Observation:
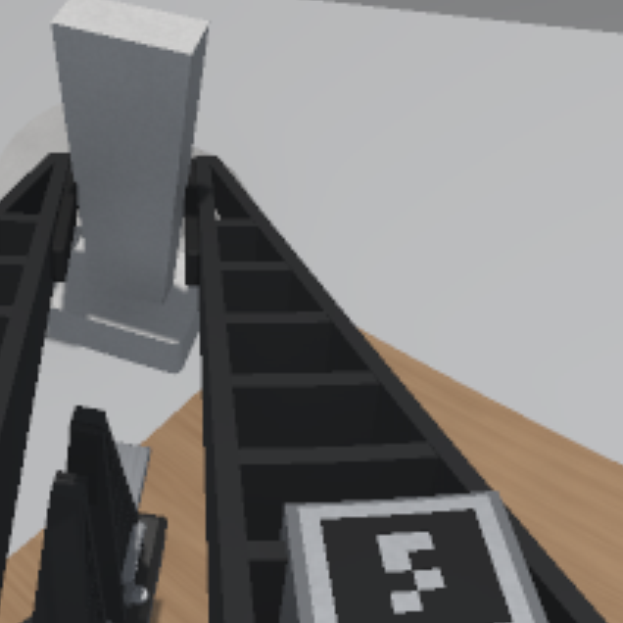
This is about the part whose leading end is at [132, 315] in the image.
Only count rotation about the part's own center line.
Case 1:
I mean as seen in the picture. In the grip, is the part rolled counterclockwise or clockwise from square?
Clockwise

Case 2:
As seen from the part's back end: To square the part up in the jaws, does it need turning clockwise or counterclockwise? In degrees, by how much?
19 degrees counterclockwise

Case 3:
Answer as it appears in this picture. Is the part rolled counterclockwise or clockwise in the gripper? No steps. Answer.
Clockwise

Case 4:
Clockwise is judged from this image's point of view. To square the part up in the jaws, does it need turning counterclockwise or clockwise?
Counterclockwise
